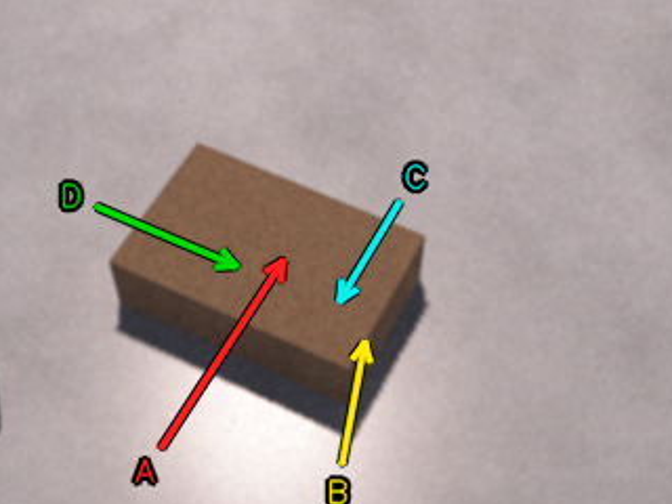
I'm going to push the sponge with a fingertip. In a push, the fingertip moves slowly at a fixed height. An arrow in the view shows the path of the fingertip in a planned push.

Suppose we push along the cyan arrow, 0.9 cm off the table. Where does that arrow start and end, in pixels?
From (398, 202) to (340, 300)

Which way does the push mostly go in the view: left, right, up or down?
down

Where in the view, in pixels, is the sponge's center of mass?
(269, 269)

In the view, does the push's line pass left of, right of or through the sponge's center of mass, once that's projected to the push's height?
Right of it

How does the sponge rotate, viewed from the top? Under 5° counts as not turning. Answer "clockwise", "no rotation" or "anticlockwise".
clockwise
